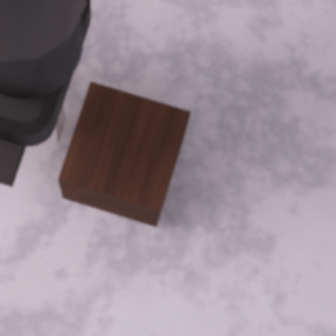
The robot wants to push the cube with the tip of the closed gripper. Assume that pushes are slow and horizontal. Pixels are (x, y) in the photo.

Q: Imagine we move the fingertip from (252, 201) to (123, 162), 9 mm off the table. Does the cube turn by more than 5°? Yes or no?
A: No
